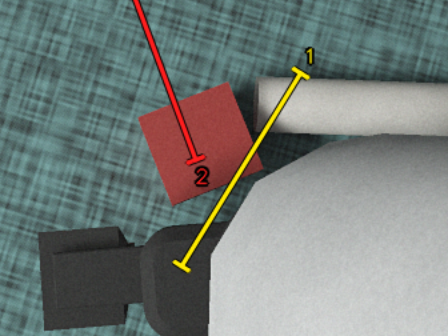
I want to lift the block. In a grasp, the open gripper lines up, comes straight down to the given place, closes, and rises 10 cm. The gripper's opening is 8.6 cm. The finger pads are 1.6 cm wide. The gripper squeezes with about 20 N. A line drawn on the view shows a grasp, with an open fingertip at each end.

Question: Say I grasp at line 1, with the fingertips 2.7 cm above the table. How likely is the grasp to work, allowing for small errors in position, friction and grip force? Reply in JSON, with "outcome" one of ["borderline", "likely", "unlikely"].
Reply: {"outcome": "unlikely"}
